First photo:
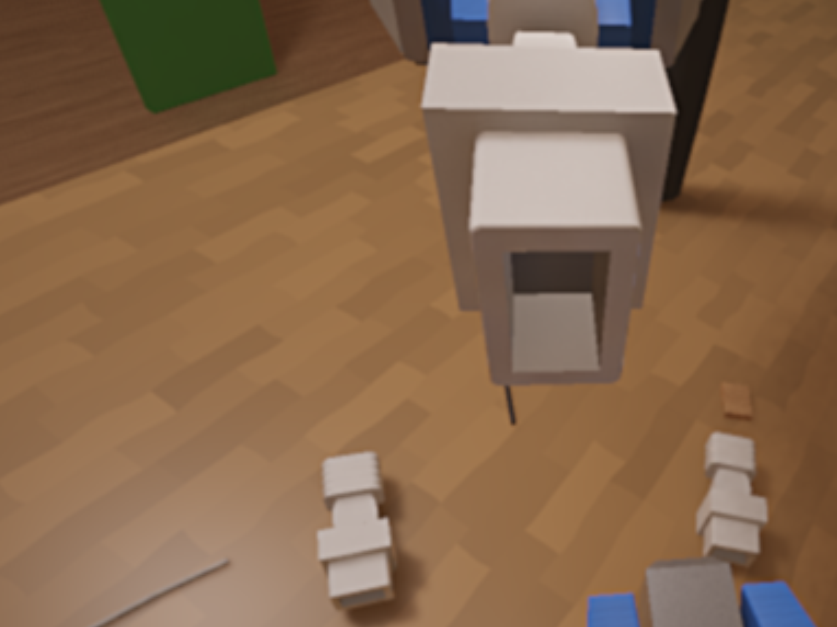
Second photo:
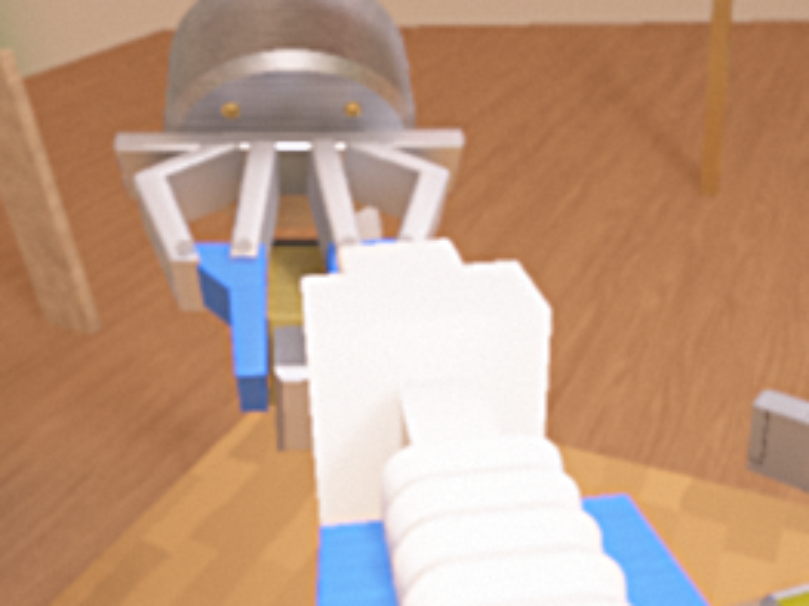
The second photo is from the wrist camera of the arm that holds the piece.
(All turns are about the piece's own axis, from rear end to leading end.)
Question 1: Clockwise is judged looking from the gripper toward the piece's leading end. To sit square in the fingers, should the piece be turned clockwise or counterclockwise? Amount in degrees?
0 degrees

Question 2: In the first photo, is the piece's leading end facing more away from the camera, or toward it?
Toward
